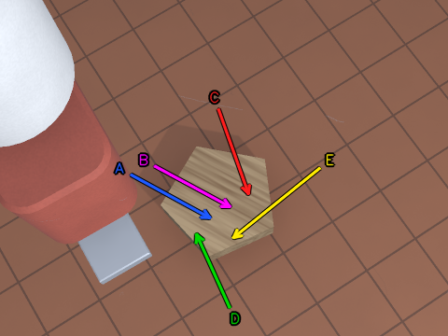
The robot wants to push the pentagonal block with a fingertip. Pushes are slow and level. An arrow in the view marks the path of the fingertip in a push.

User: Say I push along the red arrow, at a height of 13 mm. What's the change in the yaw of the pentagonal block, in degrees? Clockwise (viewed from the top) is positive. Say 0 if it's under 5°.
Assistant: 36
